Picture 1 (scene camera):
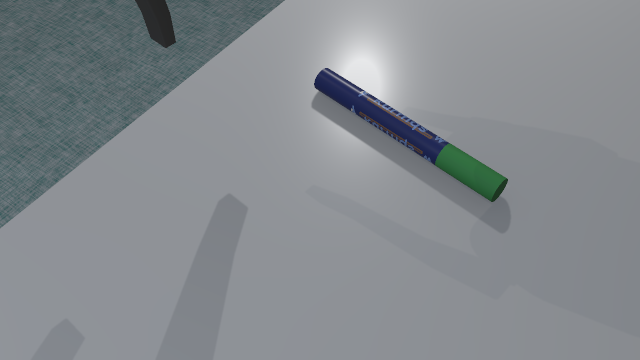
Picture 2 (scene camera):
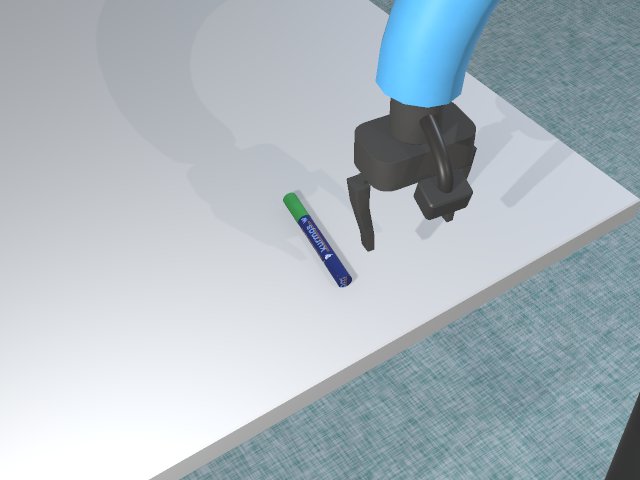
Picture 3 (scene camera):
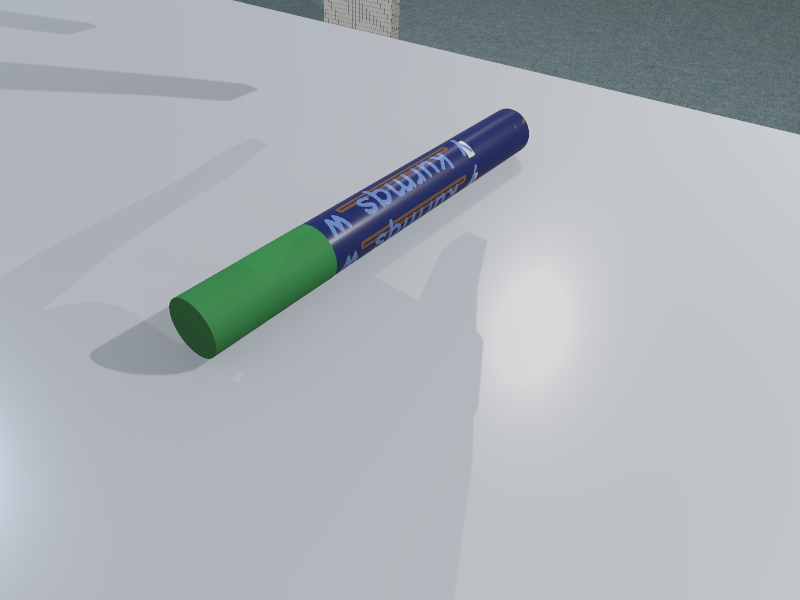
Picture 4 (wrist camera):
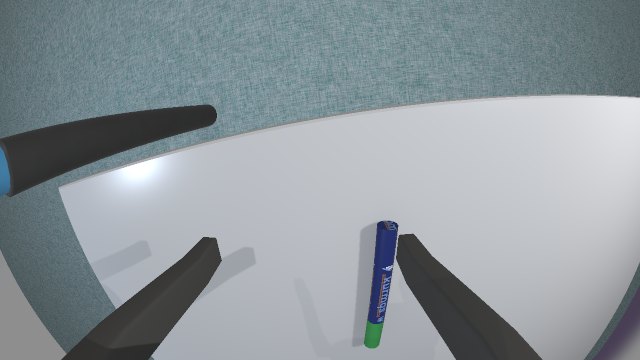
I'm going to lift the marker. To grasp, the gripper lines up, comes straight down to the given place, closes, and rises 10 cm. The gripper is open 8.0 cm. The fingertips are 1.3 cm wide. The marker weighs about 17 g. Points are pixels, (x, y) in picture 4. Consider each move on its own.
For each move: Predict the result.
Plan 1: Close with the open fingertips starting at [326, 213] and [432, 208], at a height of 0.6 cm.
The fingers miss it, and close on air.
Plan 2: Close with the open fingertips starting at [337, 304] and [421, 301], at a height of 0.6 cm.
It's held firmly, and lifts cleanly.
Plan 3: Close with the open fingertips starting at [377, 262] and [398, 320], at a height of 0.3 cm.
A finger hits the marker on the way in.
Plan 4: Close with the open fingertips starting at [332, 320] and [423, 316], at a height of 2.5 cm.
The fingers miss it, and close on air.
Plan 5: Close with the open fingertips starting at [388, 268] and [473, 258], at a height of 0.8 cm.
A finger hits the marker on the way in.
